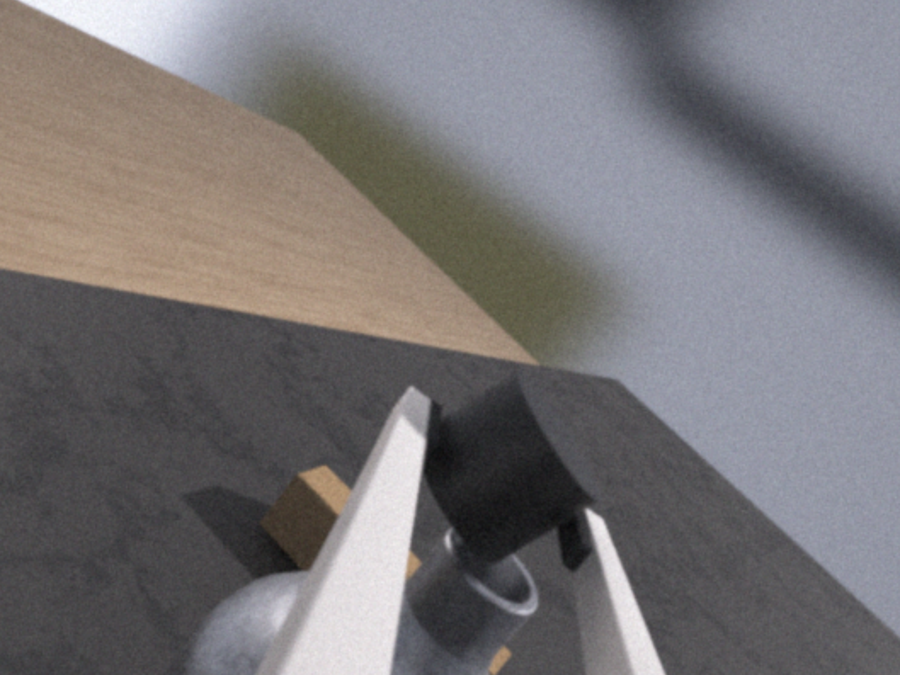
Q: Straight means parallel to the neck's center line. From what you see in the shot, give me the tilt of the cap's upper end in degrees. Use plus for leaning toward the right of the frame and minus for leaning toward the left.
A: 18°

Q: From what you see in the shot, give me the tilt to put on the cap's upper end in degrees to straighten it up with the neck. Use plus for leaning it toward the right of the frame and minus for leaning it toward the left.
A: -18°

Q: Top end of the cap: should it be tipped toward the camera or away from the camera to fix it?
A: toward

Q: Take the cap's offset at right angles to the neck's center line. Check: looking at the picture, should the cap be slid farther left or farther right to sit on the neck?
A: Farther right

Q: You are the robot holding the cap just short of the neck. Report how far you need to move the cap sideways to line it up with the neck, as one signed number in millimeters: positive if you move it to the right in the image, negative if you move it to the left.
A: +11.0 mm

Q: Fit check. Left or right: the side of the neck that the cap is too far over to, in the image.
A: Left
